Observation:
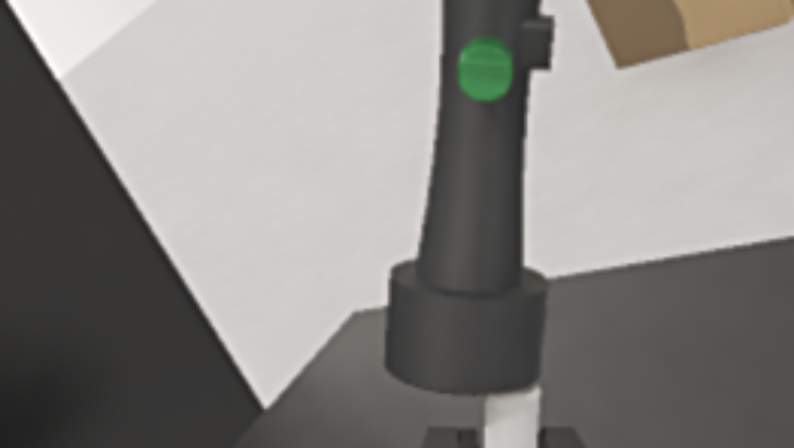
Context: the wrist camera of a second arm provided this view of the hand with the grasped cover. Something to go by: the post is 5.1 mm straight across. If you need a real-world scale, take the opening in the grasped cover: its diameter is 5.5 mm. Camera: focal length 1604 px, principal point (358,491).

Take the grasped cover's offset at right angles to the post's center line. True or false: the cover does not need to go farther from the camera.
True

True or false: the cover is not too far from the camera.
False

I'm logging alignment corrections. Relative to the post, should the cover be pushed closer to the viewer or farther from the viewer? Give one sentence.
It should be pushed closer to the viewer.

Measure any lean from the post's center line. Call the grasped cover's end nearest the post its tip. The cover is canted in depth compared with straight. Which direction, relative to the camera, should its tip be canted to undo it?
Away from the camera

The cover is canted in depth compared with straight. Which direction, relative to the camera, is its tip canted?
Toward the camera

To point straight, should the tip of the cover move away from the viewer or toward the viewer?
away

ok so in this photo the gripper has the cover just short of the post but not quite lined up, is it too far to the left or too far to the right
too far to the left

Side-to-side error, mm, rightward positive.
-5.2 mm
